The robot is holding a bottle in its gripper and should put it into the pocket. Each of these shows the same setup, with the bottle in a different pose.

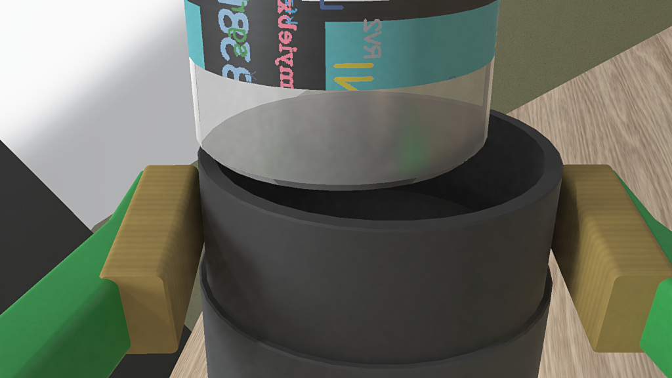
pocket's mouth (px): [378, 144]

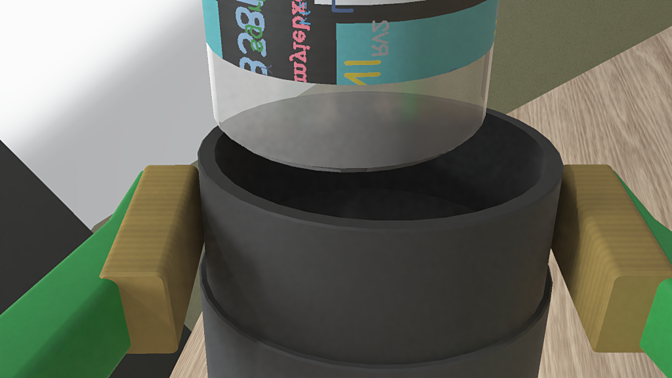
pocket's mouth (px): [378, 144]

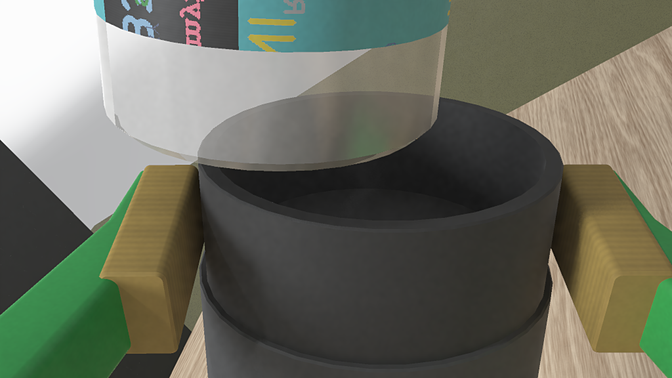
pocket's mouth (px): [378, 144]

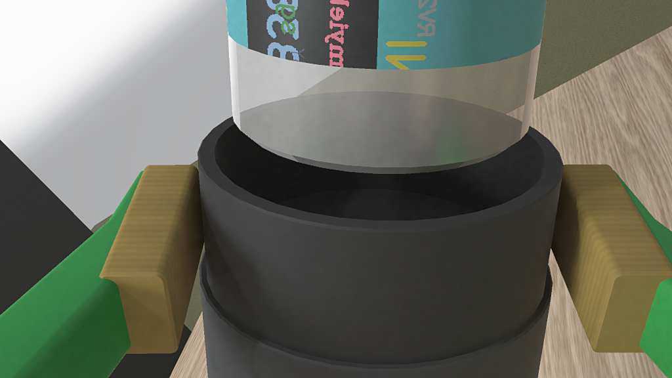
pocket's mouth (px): [378, 144]

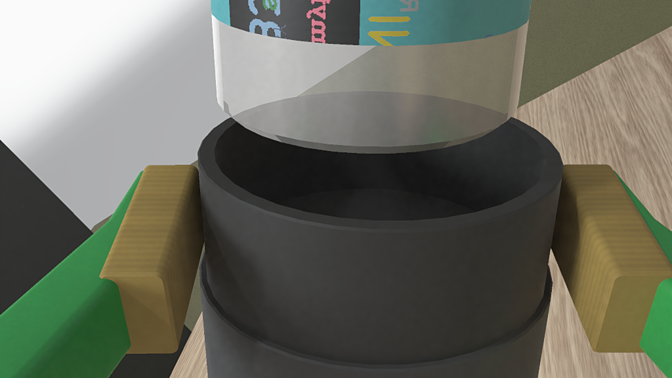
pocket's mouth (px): [378, 144]

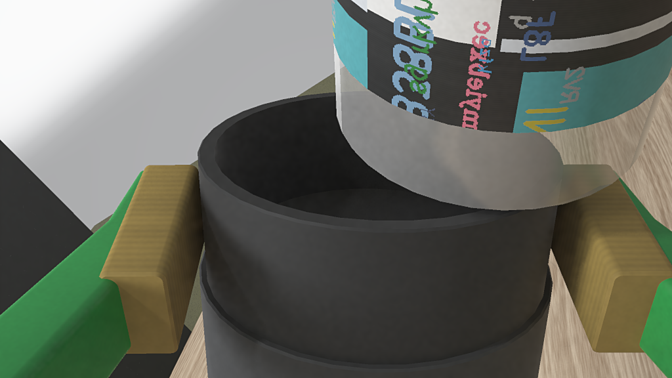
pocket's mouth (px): [378, 144]
